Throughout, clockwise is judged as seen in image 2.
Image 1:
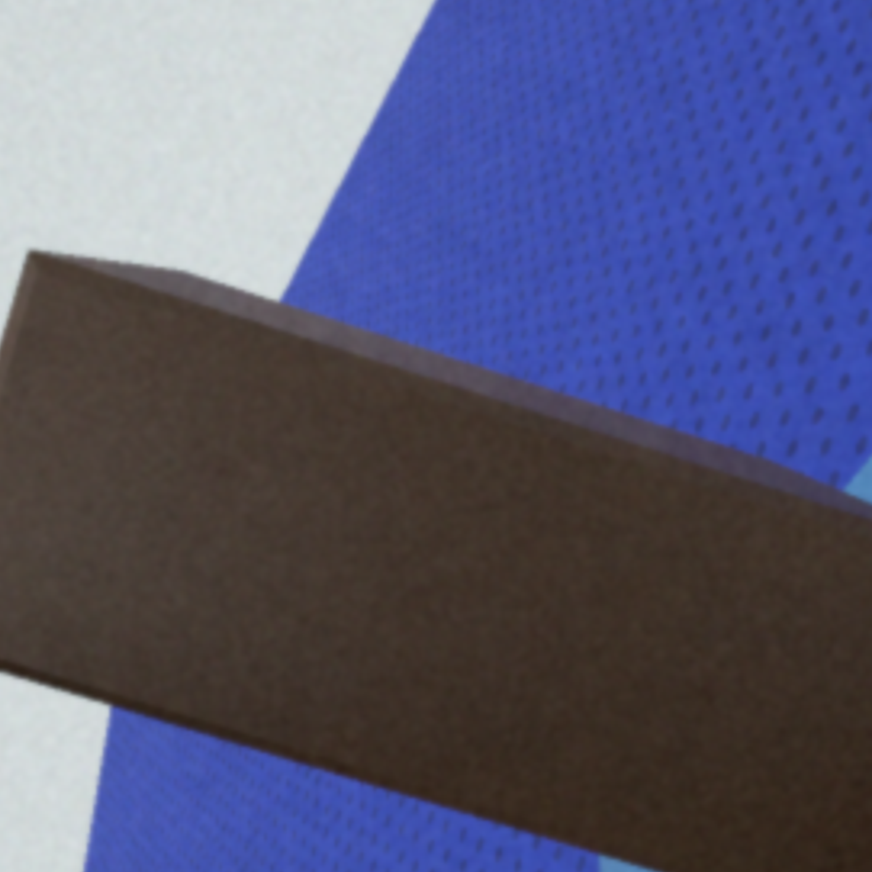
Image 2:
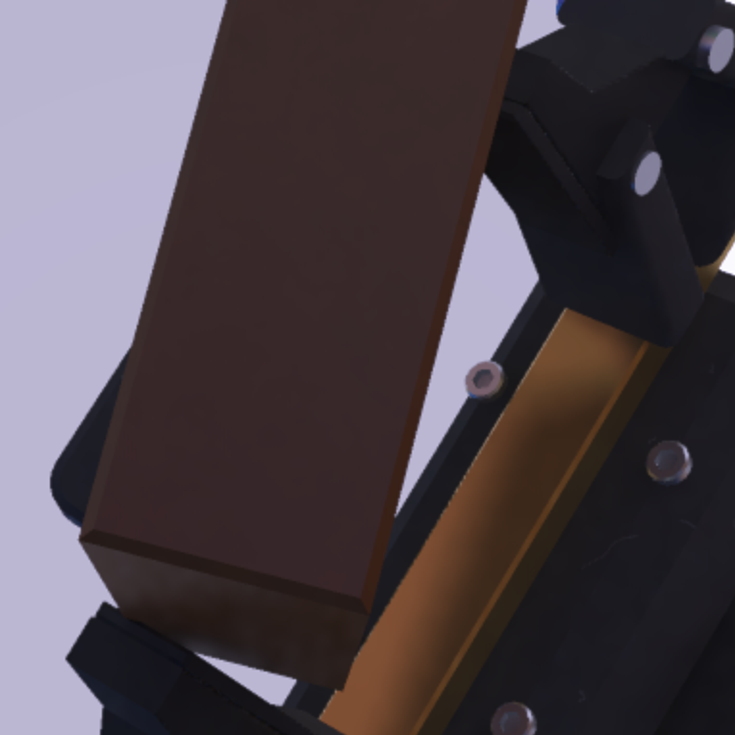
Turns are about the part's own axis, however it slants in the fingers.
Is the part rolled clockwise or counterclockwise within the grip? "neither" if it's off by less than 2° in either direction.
counterclockwise
